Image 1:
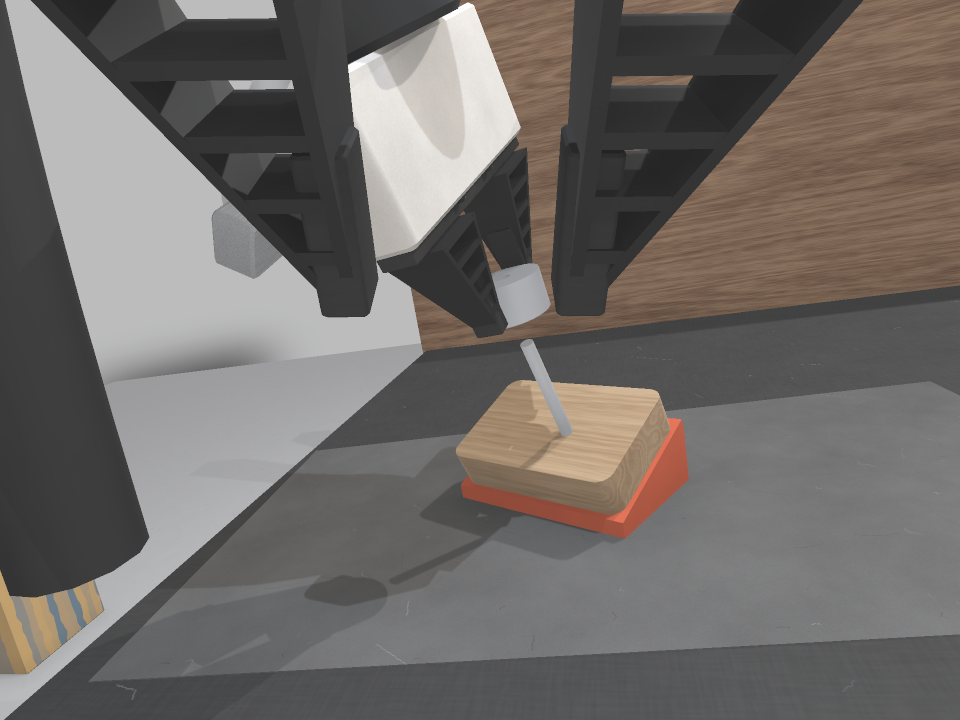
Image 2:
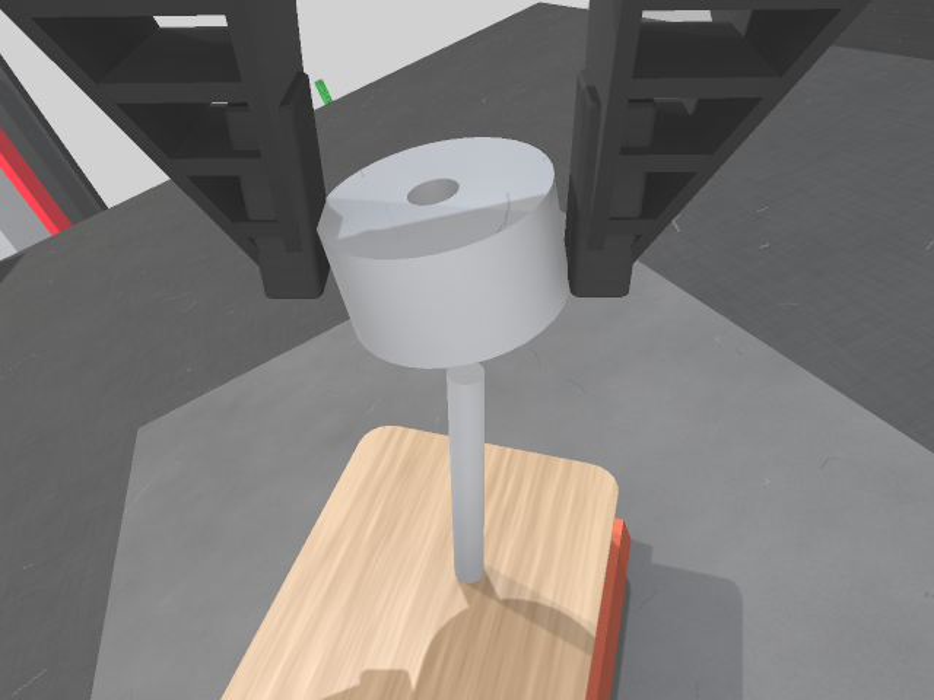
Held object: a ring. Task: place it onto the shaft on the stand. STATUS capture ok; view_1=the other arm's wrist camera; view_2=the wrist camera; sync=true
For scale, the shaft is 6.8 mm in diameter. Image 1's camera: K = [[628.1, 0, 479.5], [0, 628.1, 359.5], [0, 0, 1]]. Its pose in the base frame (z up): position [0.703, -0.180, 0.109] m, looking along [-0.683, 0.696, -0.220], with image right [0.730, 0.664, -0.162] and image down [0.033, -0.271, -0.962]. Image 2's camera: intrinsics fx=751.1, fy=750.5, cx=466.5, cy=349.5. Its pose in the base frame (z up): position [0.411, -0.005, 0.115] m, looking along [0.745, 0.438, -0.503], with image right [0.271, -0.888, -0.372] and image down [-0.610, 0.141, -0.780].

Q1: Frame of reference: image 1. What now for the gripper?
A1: Tilt the ring's rear end 6° to the left and 9° toward the viewer, pivoting on its leading end. Move the ring 0.6 mm toward the viewer. Then slide it straight on.
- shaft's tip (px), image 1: [526, 343]
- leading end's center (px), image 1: [514, 315]
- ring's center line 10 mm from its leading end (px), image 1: [508, 296]
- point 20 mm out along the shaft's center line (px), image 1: [511, 309]
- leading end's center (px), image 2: [460, 297]
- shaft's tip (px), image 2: [465, 372]
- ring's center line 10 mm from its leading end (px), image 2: [447, 245]
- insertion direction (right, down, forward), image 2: [0.01, 0.78, 0.63]
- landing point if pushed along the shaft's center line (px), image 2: [462, 372]
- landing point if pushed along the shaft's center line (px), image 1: [526, 342]
